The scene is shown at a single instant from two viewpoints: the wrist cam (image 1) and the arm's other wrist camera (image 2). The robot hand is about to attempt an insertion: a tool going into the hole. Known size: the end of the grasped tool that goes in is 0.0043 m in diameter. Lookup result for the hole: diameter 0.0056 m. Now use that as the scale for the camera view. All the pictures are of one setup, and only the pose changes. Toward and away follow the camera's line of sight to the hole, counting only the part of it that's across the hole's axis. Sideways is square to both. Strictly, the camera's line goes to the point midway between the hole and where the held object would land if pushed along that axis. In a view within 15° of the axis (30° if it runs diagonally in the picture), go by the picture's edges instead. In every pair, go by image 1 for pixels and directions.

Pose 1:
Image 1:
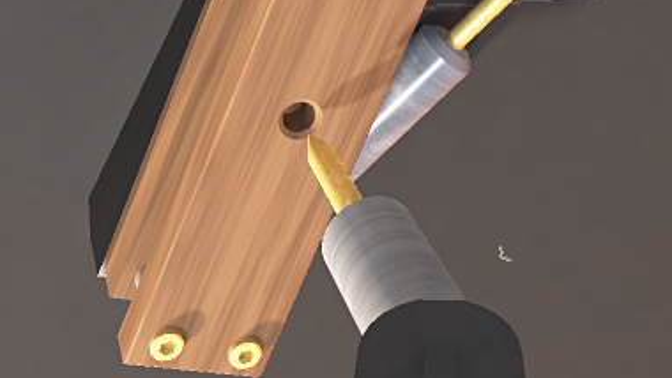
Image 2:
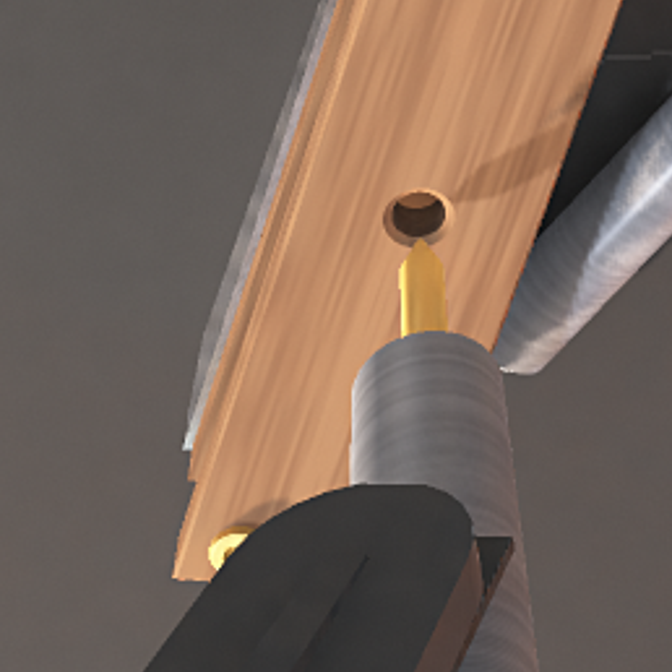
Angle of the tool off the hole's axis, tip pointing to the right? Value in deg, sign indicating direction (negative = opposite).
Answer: 0.0
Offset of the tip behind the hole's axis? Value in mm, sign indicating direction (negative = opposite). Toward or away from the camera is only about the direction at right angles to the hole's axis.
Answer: 0
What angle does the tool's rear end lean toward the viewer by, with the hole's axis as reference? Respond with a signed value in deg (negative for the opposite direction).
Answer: 0.0

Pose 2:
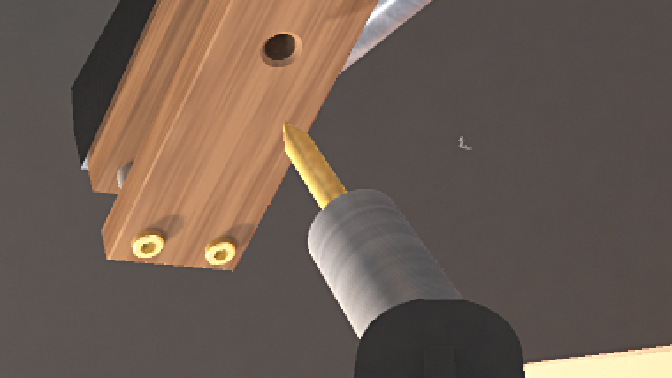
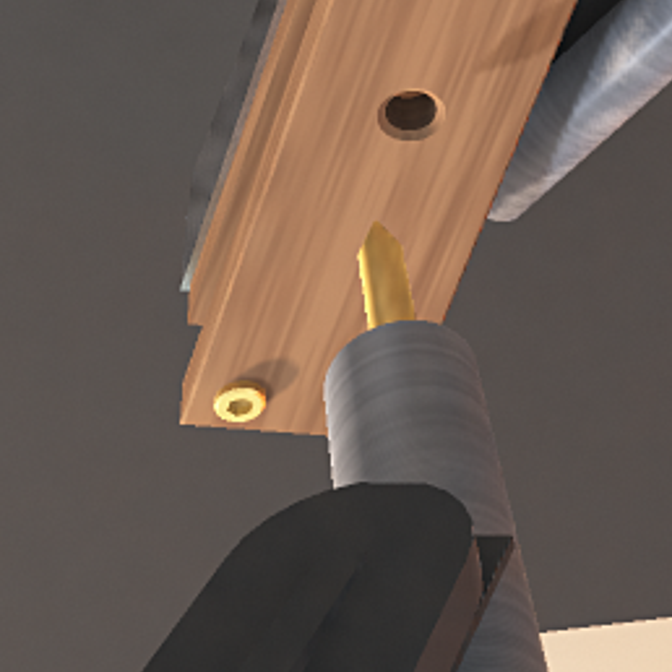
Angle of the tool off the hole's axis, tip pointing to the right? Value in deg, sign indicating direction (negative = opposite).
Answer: -5.8
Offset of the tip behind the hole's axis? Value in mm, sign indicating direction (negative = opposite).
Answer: -1
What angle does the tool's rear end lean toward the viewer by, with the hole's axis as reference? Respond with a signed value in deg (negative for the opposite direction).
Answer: 6.0

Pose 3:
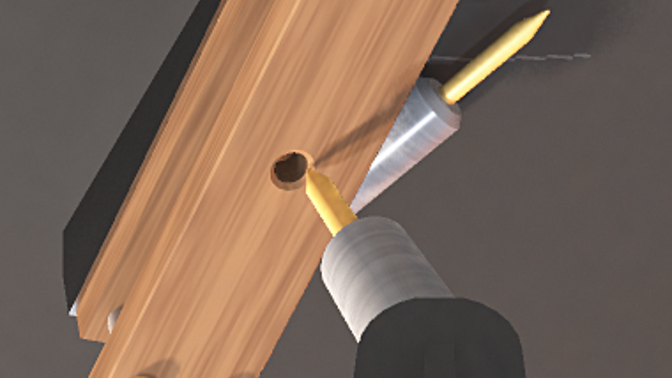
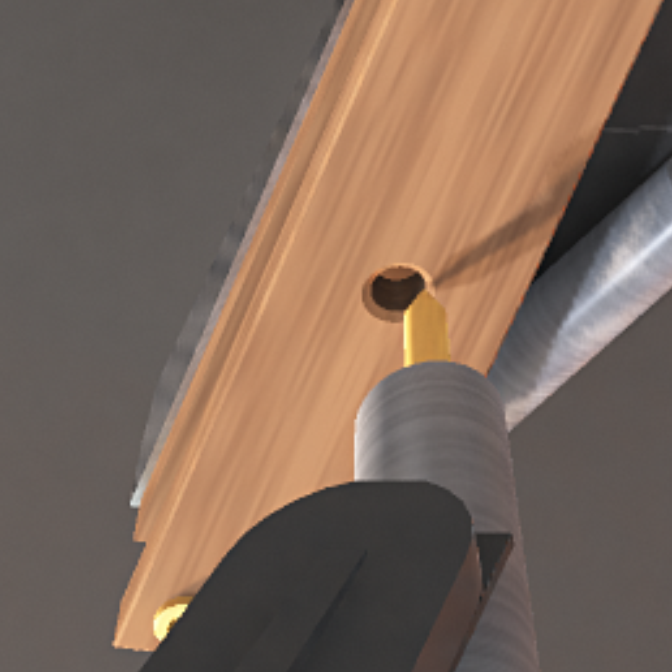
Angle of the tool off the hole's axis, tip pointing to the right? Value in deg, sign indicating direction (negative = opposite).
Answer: -2.4
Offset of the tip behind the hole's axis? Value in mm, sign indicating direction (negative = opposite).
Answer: 1
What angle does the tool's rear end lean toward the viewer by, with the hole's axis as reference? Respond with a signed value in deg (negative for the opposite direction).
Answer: 4.8

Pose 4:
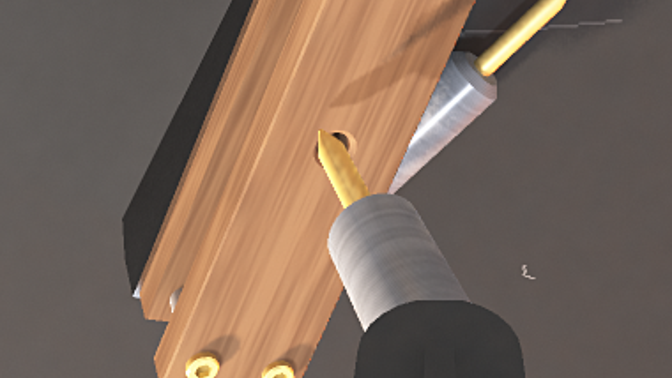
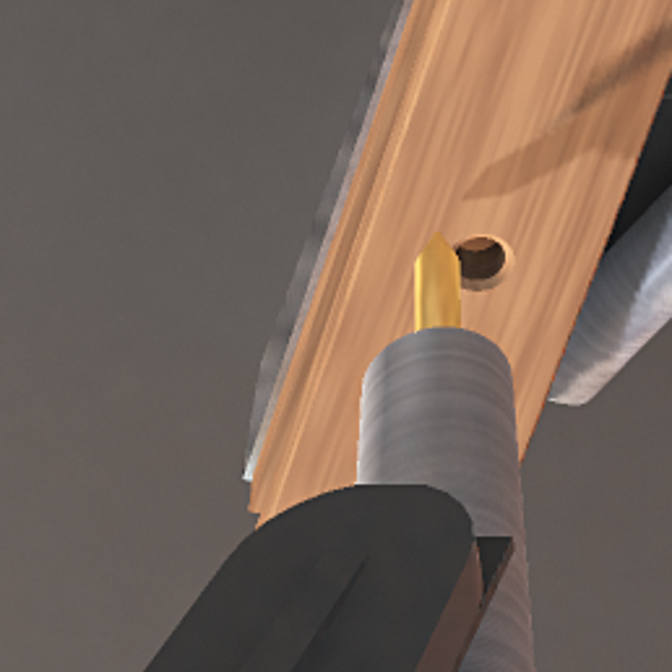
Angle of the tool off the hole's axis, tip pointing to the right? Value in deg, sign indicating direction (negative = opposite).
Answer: 1.1
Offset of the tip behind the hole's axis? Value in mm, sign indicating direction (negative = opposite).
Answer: -8

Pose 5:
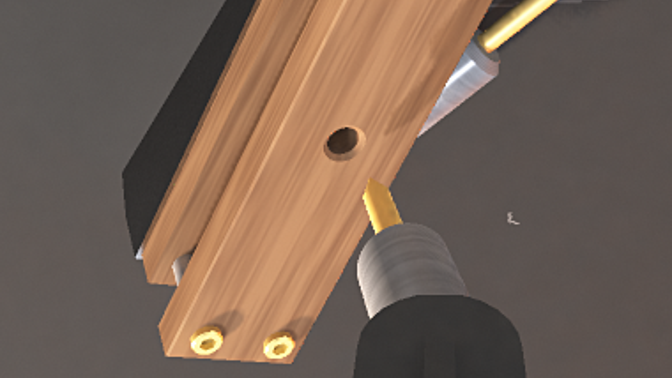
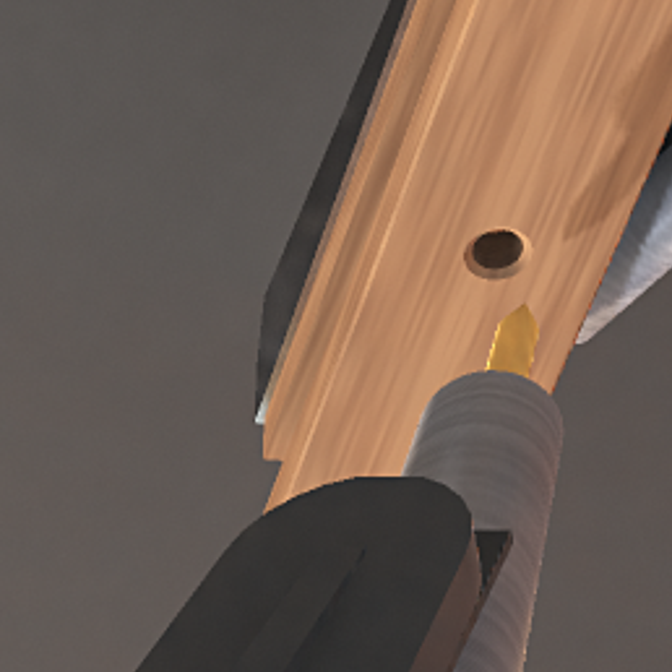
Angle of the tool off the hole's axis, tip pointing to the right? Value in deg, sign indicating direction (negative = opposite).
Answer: 2.7
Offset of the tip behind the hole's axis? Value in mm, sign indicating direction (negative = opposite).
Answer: 2
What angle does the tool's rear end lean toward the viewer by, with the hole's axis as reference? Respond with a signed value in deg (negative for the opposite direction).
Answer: 18.7
